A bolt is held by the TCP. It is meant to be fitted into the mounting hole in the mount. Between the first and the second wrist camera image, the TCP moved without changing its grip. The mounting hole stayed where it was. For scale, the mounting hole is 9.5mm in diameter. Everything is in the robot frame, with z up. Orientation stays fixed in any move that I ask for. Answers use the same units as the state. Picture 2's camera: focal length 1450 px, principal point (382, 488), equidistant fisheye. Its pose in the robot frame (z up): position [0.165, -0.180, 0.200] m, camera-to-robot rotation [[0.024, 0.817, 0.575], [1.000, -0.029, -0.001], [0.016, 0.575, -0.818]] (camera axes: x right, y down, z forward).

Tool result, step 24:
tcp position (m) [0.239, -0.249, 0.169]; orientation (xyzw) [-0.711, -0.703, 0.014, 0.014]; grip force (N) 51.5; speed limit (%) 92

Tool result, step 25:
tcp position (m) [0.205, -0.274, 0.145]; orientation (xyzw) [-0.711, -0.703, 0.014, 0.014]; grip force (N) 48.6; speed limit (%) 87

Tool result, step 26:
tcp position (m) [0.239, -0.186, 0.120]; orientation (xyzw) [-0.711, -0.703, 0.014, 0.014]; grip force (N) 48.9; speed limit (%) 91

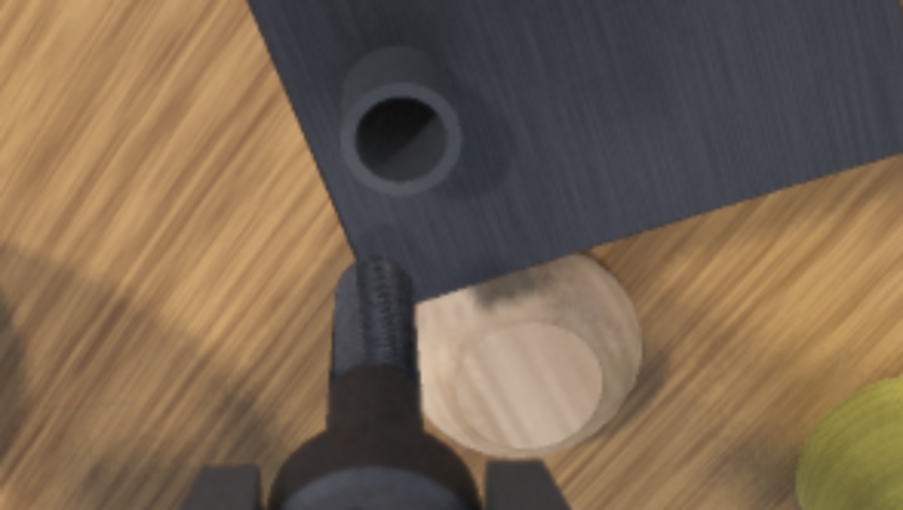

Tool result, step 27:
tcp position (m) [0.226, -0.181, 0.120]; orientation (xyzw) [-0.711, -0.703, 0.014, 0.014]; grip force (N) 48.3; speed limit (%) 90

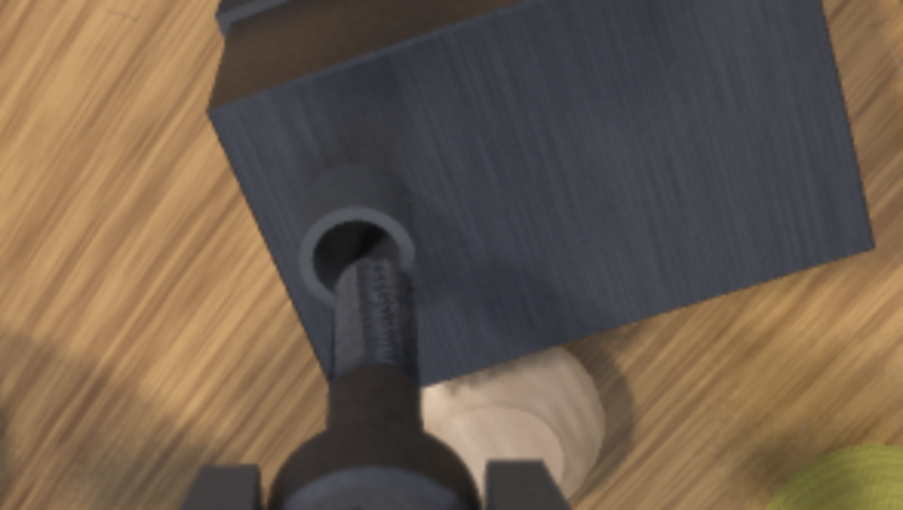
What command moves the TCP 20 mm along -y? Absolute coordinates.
[0.226, -0.201, 0.120]

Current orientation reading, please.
[-0.711, -0.703, 0.014, 0.014]

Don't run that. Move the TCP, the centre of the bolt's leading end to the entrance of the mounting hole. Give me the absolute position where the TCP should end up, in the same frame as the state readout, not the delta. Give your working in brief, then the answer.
Now at [0.226, -0.181, 0.120]
Move by [0.002, -0.002, -0.012]
x: 0.226 + 0.002 = 0.228
y: -0.181 - 0.002 = -0.183
z: 0.120 - 0.012 = 0.108
Answer: [0.228, -0.183, 0.108]

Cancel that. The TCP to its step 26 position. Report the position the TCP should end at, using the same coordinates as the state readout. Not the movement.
[0.239, -0.186, 0.120]
